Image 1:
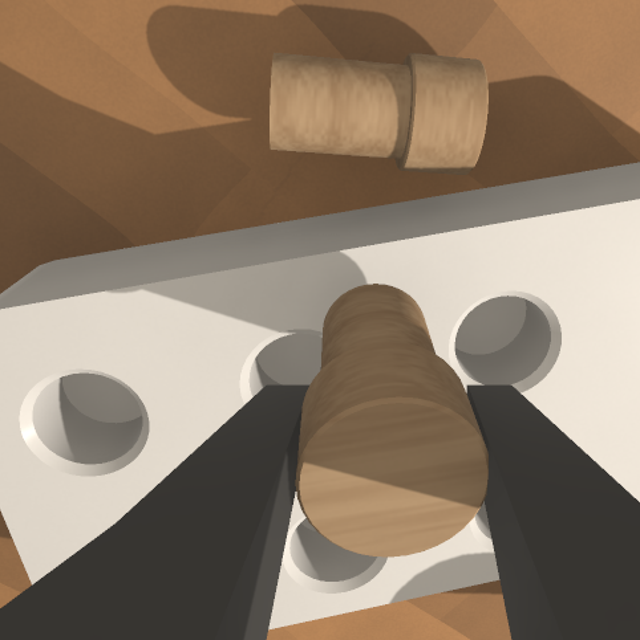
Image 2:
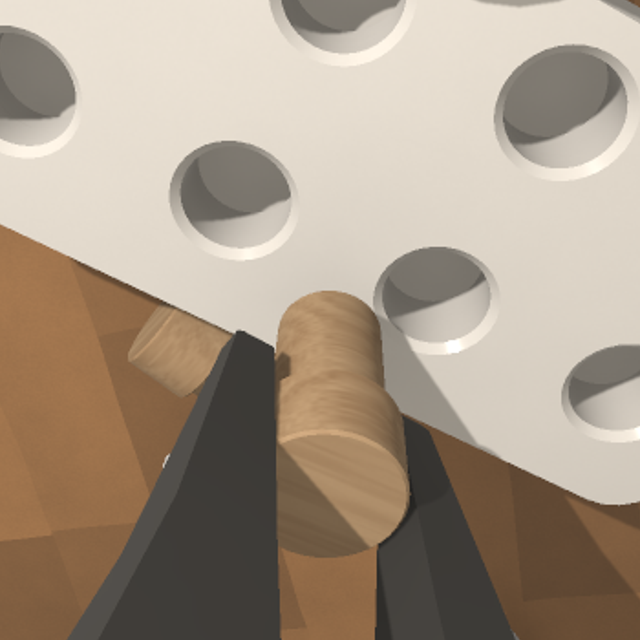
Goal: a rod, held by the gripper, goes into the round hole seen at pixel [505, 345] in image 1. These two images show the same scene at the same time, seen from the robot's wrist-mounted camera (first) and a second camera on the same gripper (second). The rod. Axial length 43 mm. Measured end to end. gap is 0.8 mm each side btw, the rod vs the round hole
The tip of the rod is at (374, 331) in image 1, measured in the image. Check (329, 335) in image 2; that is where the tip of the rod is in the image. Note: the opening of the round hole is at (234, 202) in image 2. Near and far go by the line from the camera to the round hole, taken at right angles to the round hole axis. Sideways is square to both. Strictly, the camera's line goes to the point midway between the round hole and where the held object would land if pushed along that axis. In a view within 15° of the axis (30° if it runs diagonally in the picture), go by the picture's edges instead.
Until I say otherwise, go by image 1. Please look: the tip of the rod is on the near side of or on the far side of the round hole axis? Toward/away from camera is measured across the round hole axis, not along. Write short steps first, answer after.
Image 1: tip at (374, 331), round hole at (505, 345)
Image 2: tip at (329, 335), round hole at (234, 202)
Let g be the gap along the axis, d the offset away from image 1's camera, and s the offset to the right in image 1
s ≈ -22.1 mm
In image 1 it looks -16.0 mm out along the axis: 0.51 g + 0.85 d + 0.14 s = -16.0
In image 2 it looks 16.2 mm out along the axis: 0.46 g - 0.86 d + 0.21 s = 16.2
Solving: g = 8.0 mm, d = -20.0 mm
Final answer: near side

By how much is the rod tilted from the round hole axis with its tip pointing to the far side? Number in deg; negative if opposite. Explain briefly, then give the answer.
Tip at (374, 331)
30 mm back along its center line: (386, 423)
If it were straight, that would be at (395, 414)
The difference has a component of 4.1 px to the far side
At about 6.04 px/mm, that's 4.1 / 6.04 = 0.7 mm
Its back end leans asin(0.7 / 30) = 1° that way, so its tip points to the near side
Final answer: -1

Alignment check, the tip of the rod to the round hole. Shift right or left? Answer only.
right
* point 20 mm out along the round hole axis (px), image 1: (539, 392)
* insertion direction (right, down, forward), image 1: [-0.12, -0.31, 0.94]
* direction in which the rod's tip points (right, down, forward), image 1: [-0.08, -0.35, 0.93]
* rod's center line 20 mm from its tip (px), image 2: (327, 400)
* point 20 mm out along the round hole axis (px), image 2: (212, 253)
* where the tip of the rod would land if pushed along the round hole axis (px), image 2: (332, 312)
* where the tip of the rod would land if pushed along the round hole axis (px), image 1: (370, 315)

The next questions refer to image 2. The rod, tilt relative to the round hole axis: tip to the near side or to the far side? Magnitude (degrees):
far side, 2 deg
